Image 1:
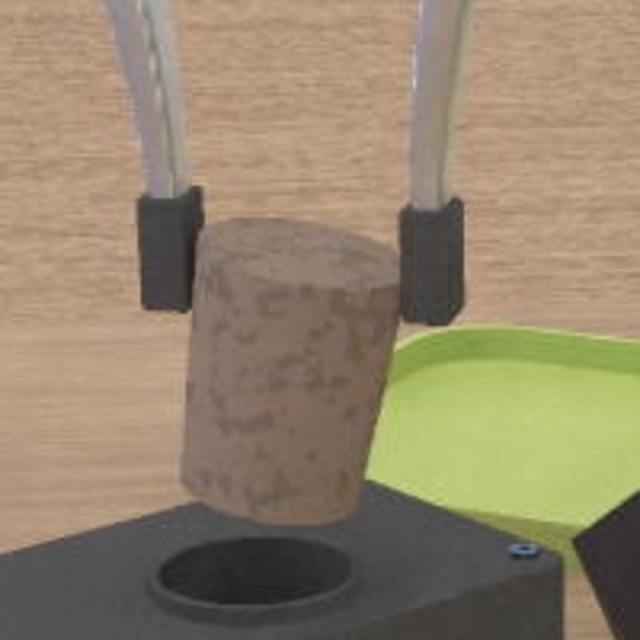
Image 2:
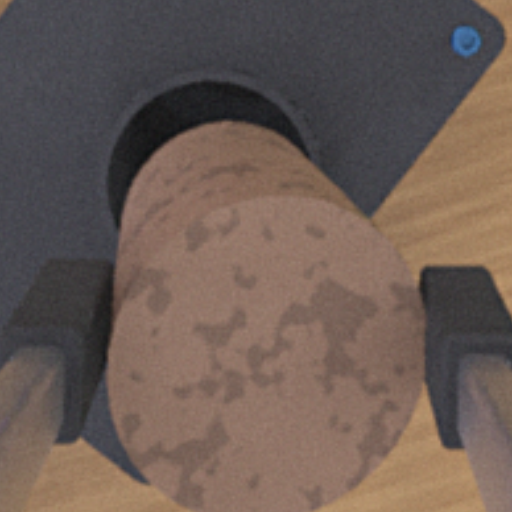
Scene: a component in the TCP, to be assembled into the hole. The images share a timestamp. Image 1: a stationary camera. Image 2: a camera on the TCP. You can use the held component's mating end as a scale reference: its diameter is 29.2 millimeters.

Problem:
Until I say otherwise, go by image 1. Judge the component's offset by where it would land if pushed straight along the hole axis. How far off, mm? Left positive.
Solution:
-3 mm

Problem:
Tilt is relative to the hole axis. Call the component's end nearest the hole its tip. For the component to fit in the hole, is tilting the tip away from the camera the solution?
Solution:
No

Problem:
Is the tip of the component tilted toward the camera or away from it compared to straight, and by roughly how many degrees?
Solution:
Away from the camera, 3°

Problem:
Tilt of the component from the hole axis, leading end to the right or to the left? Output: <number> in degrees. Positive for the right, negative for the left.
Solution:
-10

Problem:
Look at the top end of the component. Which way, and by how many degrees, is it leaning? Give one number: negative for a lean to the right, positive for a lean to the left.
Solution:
-10°

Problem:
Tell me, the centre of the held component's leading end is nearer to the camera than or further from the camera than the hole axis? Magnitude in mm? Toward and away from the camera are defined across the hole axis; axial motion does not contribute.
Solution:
2 mm nearer
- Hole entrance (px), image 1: x=255, y=570
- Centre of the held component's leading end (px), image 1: x=269, y=488
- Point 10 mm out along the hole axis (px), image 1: x=253, y=507
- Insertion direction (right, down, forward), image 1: [0.01, 0.92, 0.40]
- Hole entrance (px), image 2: x=210, y=183
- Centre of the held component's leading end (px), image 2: x=225, y=224
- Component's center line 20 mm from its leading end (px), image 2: x=247, y=286
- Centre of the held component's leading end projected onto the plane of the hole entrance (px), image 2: x=231, y=191
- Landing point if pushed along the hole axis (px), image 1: x=273, y=574

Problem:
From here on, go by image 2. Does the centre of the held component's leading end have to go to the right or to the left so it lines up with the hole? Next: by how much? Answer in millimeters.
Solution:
3 mm left

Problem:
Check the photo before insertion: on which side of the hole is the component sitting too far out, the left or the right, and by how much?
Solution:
The right, 3 mm
